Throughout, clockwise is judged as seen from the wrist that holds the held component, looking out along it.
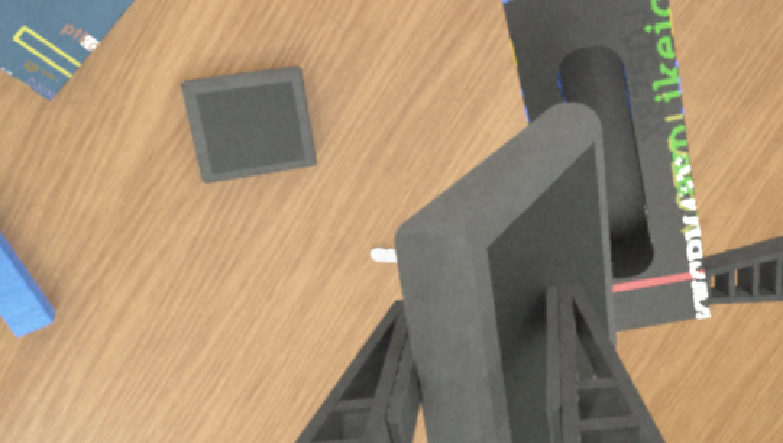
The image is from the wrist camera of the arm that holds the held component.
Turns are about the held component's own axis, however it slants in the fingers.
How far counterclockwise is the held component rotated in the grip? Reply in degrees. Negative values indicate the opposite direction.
-1
